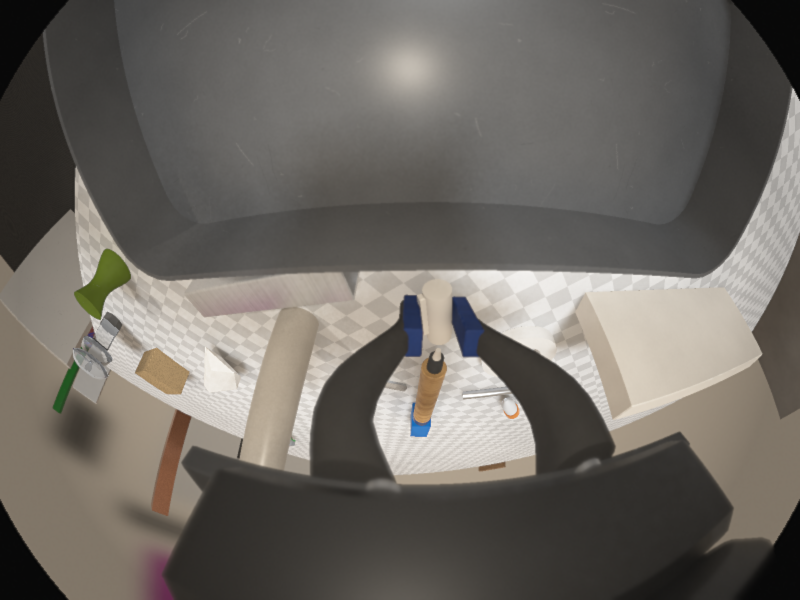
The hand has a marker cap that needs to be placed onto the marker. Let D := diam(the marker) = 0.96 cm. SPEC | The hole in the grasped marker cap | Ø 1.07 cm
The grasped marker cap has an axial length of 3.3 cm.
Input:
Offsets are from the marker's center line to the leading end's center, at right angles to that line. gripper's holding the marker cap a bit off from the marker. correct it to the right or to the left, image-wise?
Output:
to the right
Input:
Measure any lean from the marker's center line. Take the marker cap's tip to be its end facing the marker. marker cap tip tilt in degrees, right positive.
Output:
8
